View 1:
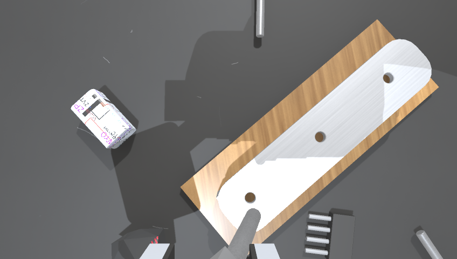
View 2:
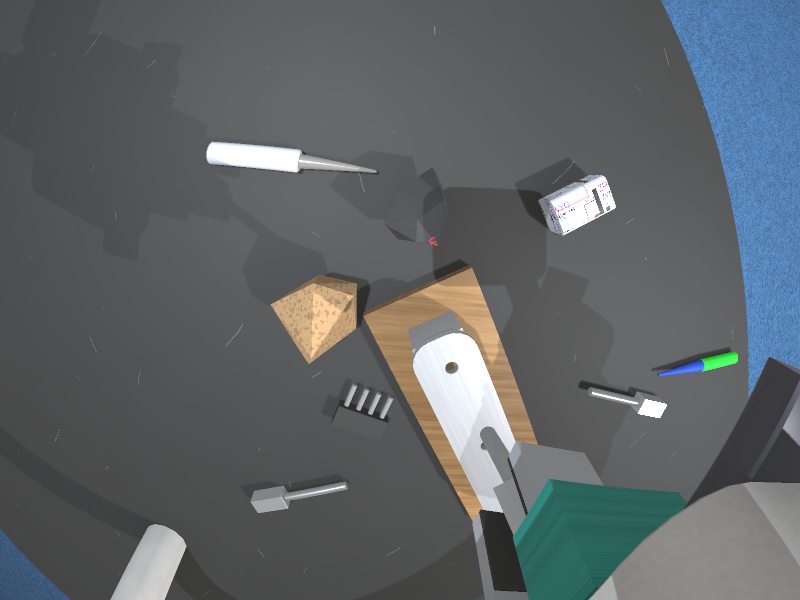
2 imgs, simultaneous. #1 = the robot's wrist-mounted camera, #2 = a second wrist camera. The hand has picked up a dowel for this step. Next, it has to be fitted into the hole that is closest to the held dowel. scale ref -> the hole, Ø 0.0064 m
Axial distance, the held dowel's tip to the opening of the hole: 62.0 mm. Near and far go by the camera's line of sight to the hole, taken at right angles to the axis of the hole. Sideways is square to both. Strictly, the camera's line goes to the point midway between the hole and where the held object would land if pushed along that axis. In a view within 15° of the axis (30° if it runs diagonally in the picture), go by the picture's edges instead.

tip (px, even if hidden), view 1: [253, 215]
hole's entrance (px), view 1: [250, 198]
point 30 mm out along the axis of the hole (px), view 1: [254, 207]
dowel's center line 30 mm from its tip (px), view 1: [239, 248]
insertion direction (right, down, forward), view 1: [0.00, 0.07, 1.00]
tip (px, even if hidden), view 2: [487, 433]
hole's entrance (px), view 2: [451, 368]
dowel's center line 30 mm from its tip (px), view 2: [506, 466]
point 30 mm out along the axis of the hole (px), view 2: [462, 397]
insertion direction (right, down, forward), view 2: [-0.05, -0.29, 0.96]
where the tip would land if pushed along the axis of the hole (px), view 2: [458, 363]
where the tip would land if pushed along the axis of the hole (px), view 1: [244, 193]
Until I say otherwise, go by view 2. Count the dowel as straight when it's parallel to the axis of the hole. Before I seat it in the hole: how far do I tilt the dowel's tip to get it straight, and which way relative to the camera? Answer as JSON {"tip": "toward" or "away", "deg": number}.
{"tip": "toward", "deg": 15}
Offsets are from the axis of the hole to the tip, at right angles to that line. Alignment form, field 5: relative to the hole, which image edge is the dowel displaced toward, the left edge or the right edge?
Right edge
